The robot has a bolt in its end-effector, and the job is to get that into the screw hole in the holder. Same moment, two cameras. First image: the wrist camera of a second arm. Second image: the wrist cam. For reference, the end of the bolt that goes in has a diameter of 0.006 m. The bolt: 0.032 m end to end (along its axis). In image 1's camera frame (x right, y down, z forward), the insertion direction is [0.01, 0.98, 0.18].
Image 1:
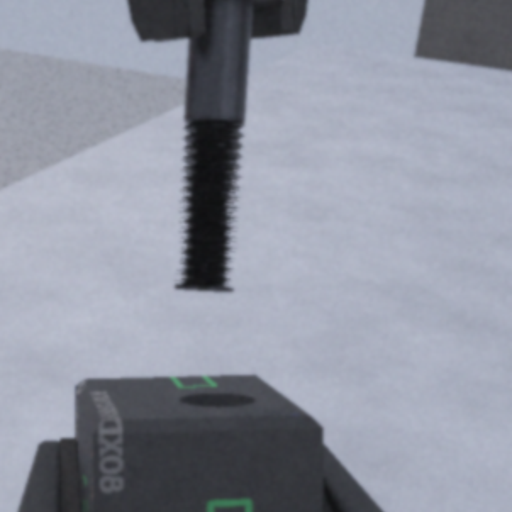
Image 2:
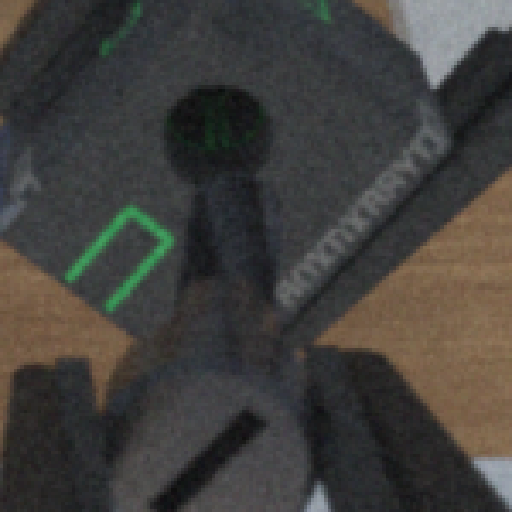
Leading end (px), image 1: (203, 290)
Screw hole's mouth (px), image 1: (217, 399)
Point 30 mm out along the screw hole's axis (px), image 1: (219, 79)
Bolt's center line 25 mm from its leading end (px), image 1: (220, 20)
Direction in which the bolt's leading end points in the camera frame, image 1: [-0.05, 0.99, 0.11]
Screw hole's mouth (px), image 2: (217, 137)
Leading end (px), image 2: (236, 213)
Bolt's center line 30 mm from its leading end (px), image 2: (209, 442)
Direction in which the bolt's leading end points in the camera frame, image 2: [0.11, -0.41, 0.91]
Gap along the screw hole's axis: 10.5 mm
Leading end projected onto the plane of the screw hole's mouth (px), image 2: (229, 152)
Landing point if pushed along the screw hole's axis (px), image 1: (203, 399)
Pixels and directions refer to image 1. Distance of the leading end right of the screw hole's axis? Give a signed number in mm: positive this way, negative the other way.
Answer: -1.4
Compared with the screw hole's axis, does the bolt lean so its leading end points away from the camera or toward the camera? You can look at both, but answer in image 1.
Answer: Toward
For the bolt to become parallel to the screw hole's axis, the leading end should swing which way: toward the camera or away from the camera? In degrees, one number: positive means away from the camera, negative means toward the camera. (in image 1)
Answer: 4
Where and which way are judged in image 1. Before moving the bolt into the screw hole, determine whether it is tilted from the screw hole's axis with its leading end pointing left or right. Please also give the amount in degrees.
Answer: Left, 3 degrees
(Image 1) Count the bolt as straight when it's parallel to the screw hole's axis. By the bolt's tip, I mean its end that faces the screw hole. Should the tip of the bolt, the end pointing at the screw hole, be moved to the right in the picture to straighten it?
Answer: Yes
